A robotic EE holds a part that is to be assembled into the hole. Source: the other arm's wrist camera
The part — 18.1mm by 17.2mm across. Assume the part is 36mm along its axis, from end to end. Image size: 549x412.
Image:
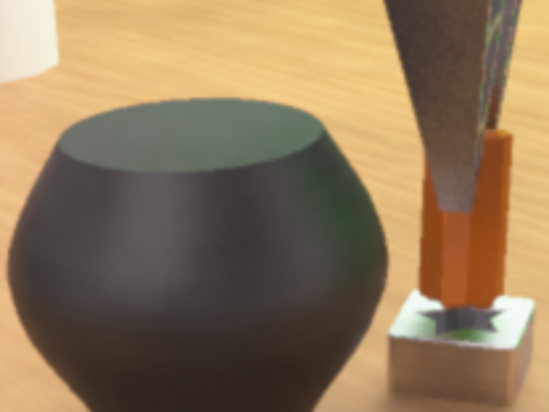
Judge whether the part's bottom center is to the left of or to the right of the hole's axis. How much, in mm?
left, 0.1 mm

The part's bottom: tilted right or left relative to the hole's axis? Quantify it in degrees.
left, 1°

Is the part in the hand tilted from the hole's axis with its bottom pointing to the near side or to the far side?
near side

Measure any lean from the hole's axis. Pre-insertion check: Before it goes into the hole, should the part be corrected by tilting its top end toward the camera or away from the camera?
Its top end should be tilted 11° toward the camera.
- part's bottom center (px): [462, 303]
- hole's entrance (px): [462, 316]
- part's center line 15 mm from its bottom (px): [465, 232]
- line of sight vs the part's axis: 78°
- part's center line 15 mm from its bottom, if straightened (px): [464, 236]
